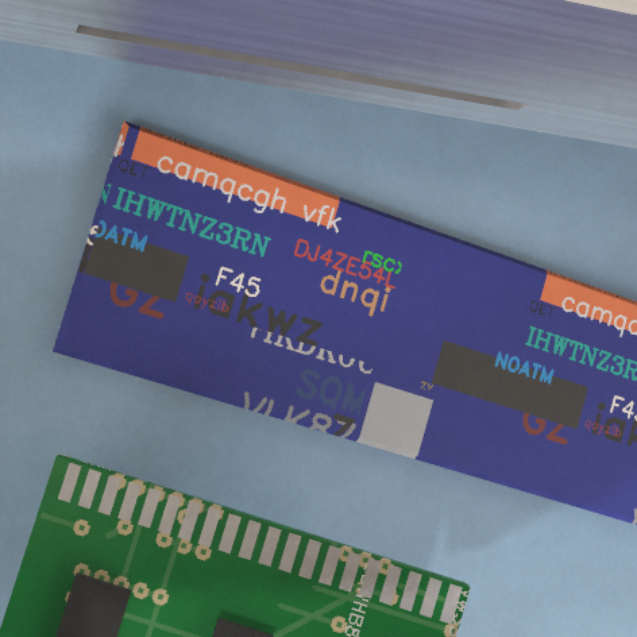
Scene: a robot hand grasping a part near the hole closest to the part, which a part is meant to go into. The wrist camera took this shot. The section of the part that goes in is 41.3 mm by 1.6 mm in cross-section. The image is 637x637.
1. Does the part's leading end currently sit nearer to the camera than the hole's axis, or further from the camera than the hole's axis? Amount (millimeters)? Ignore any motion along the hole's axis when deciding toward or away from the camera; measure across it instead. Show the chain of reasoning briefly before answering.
Leading end at (262, 518), hole at (311, 70)
Gap along the axis ≈ 41.6 mm
Pushed straight in, it lands at (308, 91)
Its miss has a component of 21.0 px further from the camera
Scale that way ≈ 2.84 px/mm
Offset = 21.0 / 2.84 = 7.4 mm
=> Further, 7.4 mm

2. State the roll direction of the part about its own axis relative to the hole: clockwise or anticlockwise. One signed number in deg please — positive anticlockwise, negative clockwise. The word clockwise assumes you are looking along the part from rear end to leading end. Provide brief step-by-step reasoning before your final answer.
Across its leading end, its midline runs from (59, 454) to (466, 583)
Matched to the hole, that would run from (58, 459) to (449, 573)
So it's rolled about 13° anticlockwise
=> 13

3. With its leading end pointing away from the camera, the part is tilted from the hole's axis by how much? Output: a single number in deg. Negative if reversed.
4

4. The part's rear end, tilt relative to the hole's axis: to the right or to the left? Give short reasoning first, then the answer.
Leading end at (262, 518)
10 mm back along its center line: (231, 619)
If it were straight, that would be at (251, 622)
The difference has a component of 20.1 px to the left
At about 10.5 px/mm, that's 20.1 / 10.5 = 1.9 mm
Its rear end leans asin(1.9 / 10) = 11° that way, so its leading end points to the right
=> Left
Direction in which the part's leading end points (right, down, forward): [0.30, -0.95, 0.07]
